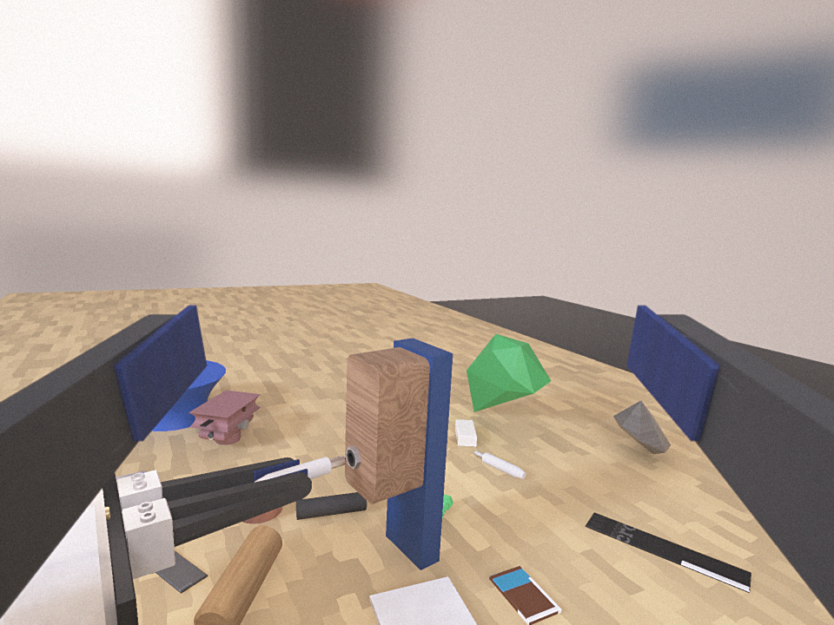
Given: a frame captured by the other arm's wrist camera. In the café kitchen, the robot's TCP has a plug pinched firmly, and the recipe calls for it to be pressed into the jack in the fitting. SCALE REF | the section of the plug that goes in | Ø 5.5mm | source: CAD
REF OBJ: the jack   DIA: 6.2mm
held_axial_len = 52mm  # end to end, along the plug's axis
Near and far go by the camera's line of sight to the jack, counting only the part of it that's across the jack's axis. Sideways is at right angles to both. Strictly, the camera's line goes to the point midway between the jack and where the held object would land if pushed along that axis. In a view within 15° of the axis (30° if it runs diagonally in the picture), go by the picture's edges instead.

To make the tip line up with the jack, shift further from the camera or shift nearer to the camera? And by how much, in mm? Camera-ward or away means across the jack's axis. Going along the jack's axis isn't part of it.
0 mm
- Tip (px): (344, 459)
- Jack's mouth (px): (351, 458)
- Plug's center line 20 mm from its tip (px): (312, 469)
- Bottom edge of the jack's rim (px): (352, 463)
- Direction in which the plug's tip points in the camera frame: [0.76, -0.08, 0.64]
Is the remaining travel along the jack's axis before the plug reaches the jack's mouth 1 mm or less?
No
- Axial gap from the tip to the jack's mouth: 4 mm
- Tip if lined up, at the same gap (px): (344, 460)
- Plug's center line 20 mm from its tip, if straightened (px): (311, 469)
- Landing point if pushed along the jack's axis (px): (351, 457)
